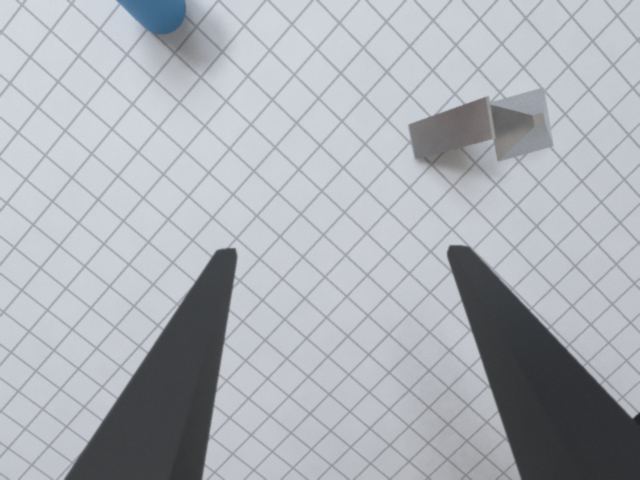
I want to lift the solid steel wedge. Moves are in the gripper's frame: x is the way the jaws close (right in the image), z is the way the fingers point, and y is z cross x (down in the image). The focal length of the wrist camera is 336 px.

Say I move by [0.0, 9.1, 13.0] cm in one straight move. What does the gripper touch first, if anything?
The table

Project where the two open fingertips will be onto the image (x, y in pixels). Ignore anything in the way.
[280, 214] and [365, 213]

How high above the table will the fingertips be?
-1.1 cm

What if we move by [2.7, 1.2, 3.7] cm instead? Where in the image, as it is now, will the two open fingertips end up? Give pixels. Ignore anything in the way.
[319, 207] and [475, 205]

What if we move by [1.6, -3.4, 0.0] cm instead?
[281, 151] and [551, 150]

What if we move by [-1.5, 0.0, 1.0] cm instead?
[196, 230] and [395, 228]

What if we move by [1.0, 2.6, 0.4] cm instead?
[275, 293] and [451, 290]

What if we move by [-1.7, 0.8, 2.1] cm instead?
[201, 226] and [379, 223]

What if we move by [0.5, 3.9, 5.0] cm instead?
[274, 233] and [406, 232]

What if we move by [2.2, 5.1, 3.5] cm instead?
[308, 272] and [441, 270]
